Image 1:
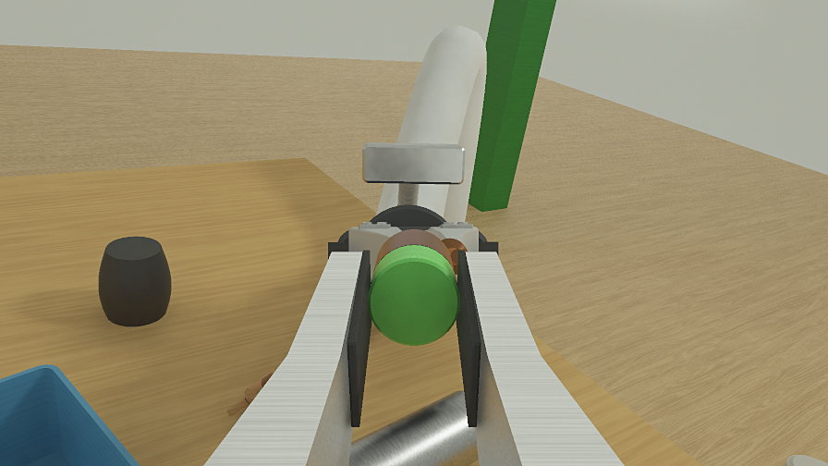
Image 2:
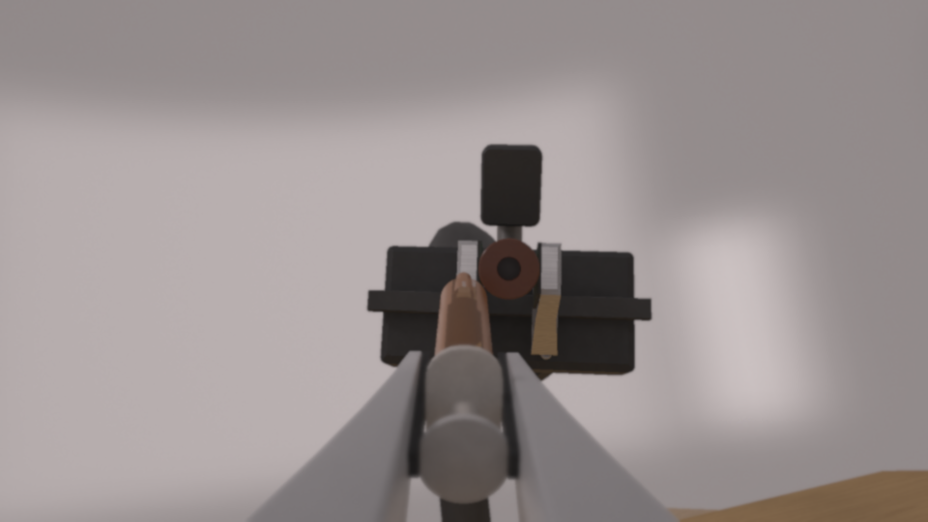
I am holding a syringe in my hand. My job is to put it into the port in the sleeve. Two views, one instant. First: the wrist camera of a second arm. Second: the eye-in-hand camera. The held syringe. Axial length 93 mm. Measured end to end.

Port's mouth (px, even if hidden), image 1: [413, 266]
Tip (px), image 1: [457, 256]
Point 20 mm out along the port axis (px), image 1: [413, 246]
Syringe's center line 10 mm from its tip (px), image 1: [453, 256]
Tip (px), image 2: [463, 279]
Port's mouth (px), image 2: [508, 268]
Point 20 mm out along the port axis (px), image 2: [508, 269]
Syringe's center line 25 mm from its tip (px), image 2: [463, 309]
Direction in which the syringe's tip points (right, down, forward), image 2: [0.00, -0.26, 0.97]
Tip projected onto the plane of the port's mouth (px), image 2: [468, 278]
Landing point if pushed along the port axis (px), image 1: [464, 278]

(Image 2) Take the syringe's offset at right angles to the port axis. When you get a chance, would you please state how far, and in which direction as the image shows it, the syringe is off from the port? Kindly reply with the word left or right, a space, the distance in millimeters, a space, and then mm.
left 12.2 mm

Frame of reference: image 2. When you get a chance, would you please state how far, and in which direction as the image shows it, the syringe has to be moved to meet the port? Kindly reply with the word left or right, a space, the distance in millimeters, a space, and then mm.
right 12.2 mm

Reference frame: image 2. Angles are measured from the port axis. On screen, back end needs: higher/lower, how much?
Higher, 15°

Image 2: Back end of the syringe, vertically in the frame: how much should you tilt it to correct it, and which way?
15°, up

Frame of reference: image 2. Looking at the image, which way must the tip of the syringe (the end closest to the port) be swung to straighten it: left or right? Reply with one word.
right

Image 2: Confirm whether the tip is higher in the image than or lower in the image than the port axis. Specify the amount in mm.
2.8 mm lower

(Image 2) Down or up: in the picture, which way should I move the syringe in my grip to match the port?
up

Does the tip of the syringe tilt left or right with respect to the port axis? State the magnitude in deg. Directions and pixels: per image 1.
6 degrees right

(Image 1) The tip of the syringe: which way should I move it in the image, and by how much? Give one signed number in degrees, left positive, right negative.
6°
